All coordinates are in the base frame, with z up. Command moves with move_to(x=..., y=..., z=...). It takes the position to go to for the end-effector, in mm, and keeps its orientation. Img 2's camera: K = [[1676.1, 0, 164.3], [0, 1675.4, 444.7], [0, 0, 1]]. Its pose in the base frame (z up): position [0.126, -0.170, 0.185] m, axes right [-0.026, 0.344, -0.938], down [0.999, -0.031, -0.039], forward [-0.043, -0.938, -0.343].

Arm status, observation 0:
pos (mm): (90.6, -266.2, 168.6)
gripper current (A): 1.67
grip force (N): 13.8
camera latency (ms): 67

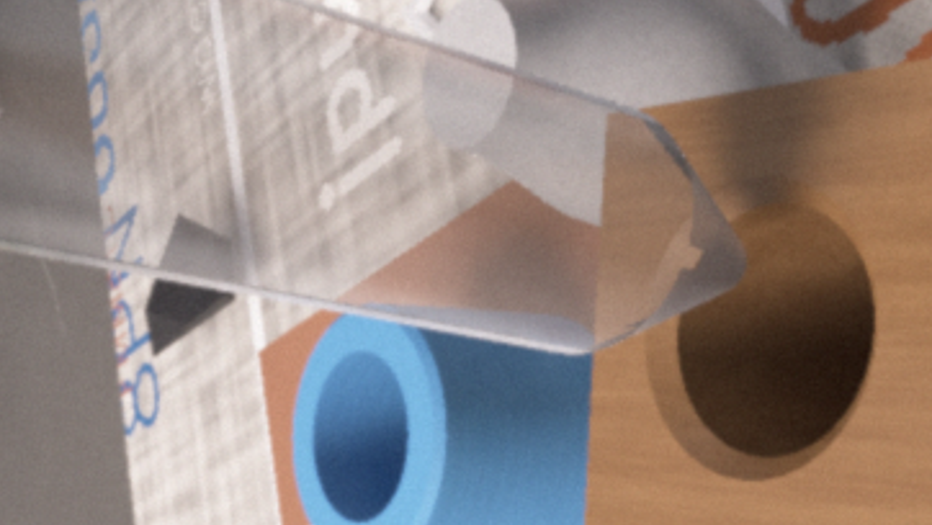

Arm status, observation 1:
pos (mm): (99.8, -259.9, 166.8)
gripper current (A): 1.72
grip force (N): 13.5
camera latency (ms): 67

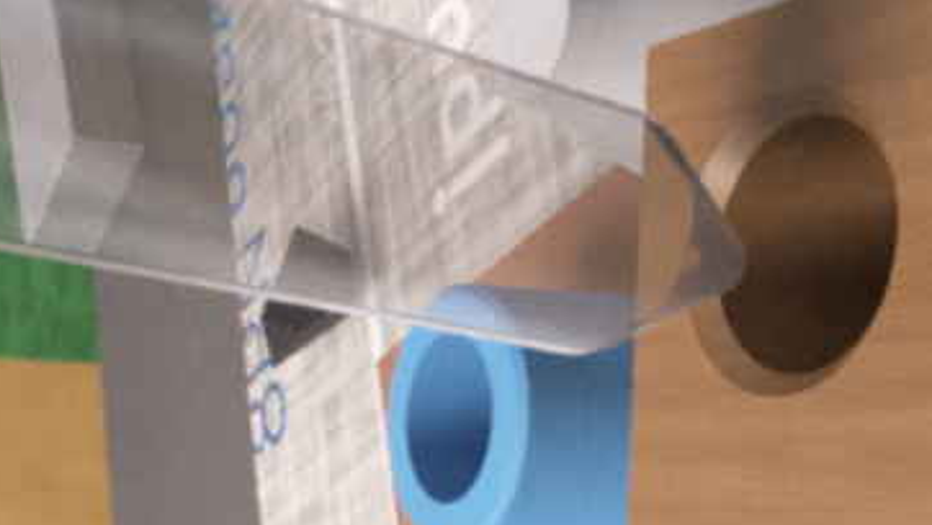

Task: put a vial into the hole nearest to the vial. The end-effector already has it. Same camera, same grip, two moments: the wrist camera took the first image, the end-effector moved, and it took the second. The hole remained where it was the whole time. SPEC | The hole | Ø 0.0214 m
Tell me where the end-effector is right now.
(99.8, -259.9, 166.8)

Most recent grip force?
13.5 N

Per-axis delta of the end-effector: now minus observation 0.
(9.2, 6.3, -1.8)
